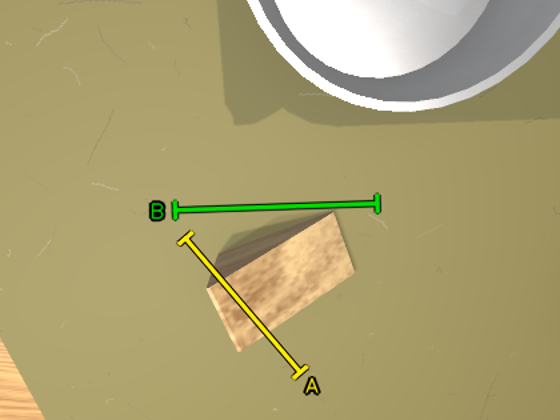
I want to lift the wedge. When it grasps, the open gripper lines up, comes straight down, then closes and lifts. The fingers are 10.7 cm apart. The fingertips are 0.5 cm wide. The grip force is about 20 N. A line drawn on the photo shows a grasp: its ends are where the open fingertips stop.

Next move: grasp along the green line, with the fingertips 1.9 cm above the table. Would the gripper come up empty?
Yes
